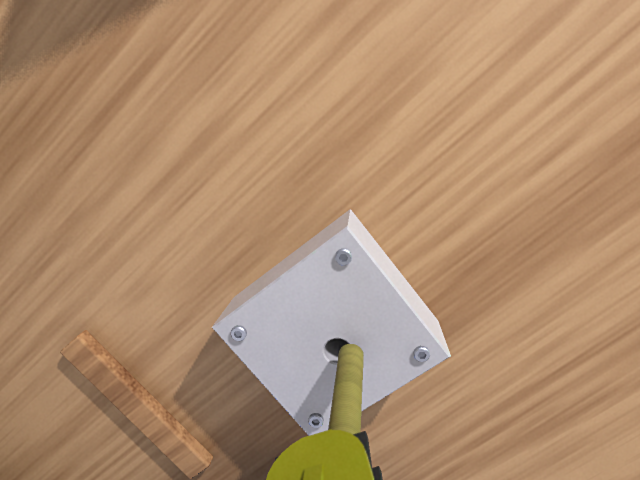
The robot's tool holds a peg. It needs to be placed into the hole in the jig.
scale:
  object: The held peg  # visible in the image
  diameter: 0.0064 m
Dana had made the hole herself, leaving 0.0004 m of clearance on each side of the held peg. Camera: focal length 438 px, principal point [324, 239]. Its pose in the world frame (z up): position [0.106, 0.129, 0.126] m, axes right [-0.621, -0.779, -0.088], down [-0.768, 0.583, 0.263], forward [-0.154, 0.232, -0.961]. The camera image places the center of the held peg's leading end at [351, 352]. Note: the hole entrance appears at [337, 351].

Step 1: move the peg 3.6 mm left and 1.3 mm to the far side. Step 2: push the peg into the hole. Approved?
No. Swing the peg's tail end 3 deg to the near side, pivoting on its tip. Then make that move, and push it straight in.
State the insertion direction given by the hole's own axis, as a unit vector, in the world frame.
[0.00, 0.00, -1.00]
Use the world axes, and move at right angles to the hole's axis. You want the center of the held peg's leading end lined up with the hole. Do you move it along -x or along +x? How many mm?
1.5 mm +x
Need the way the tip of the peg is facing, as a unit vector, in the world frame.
[0.03, -0.05, -1.00]
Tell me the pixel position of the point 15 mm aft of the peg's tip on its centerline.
[348, 389]
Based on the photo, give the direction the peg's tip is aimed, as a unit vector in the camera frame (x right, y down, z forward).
[0.11, -0.31, 0.94]
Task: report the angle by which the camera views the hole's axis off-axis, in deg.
30
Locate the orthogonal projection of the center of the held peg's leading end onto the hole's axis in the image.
[337, 355]
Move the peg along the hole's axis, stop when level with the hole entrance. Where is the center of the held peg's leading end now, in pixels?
[351, 348]
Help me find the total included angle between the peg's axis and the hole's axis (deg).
3
